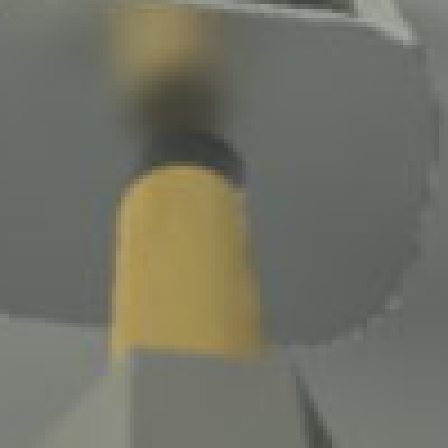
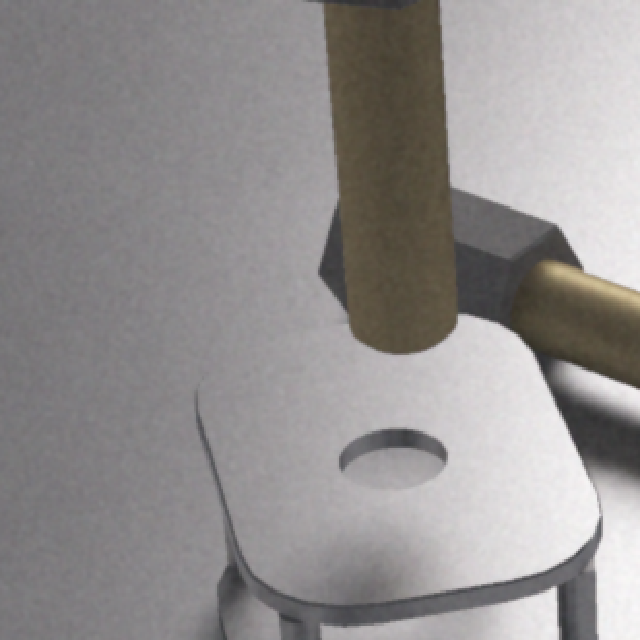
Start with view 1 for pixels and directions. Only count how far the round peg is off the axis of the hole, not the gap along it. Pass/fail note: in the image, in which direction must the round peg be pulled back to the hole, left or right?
Right
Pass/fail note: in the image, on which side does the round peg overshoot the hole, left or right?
Left
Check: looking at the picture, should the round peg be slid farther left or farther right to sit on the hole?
Farther right
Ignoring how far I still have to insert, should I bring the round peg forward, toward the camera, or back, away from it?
I should bring it back.
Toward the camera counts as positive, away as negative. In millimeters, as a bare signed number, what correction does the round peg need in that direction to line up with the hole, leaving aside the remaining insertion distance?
-3
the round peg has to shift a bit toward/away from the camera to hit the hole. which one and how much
away, 3 mm
